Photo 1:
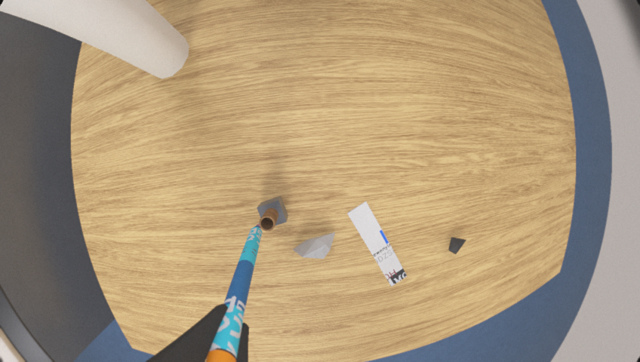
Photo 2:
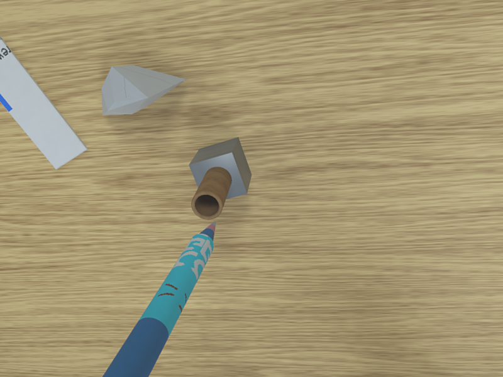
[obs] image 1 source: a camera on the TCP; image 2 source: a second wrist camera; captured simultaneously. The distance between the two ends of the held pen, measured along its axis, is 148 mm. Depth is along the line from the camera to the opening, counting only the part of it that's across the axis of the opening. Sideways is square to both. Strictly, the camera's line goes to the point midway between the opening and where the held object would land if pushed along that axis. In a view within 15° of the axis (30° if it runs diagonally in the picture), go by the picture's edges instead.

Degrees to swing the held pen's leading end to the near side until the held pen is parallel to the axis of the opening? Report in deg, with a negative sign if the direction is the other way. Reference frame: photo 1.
-1

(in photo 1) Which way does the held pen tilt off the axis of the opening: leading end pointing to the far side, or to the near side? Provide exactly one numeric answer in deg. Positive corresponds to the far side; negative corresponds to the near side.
-1

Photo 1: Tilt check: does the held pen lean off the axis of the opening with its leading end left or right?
Left
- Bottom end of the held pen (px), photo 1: (259, 223)
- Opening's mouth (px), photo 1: (267, 223)
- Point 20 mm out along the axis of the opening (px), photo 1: (263, 230)
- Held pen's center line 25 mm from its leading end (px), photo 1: (255, 234)
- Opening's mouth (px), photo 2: (206, 206)
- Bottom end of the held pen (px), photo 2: (214, 222)
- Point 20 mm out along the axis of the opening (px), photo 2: (197, 227)
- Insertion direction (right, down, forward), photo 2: [0.09, -0.41, 0.91]
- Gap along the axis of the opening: 9.3 mm
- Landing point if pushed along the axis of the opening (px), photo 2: (218, 212)
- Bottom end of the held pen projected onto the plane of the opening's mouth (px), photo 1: (260, 220)

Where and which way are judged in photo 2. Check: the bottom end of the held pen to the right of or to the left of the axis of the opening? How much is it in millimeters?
6.1 mm right

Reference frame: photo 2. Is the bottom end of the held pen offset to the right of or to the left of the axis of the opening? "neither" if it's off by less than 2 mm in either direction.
Right

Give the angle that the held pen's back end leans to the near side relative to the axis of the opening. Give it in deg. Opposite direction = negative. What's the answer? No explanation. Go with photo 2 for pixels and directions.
2
